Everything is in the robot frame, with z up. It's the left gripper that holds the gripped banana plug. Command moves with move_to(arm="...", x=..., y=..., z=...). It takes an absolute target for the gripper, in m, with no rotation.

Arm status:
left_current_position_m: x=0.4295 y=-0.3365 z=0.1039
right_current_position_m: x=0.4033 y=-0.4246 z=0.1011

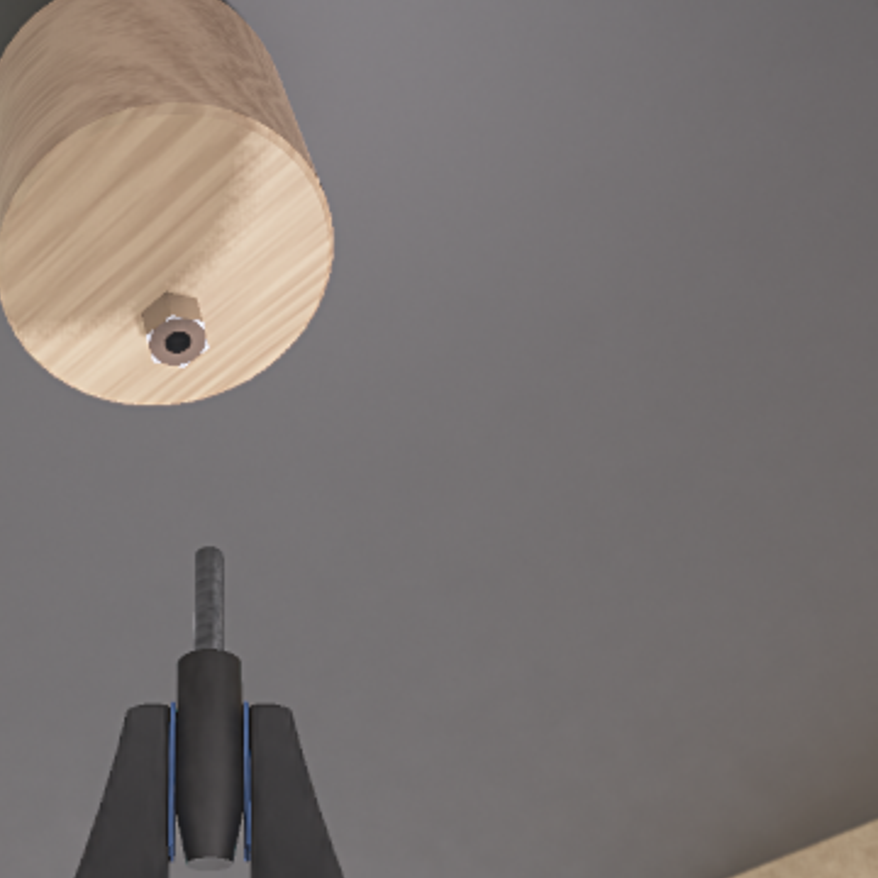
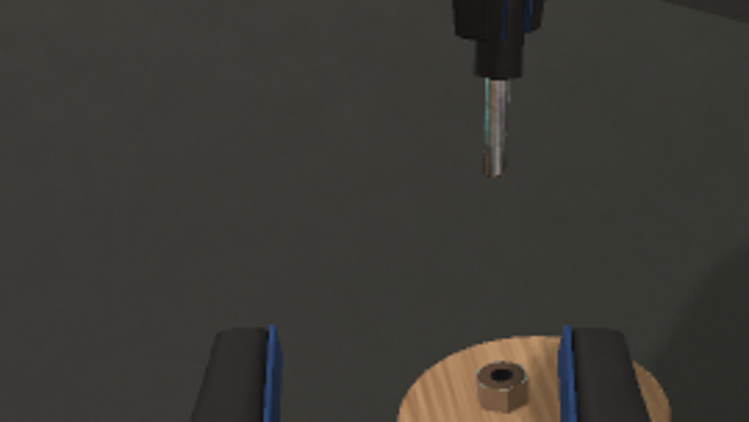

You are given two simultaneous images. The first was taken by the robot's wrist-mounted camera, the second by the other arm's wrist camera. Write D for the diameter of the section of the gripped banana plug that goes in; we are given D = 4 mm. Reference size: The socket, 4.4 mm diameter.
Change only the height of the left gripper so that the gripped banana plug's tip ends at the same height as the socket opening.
move_to(arm="left", x=0.4295, y=-0.3365, z=0.0634)
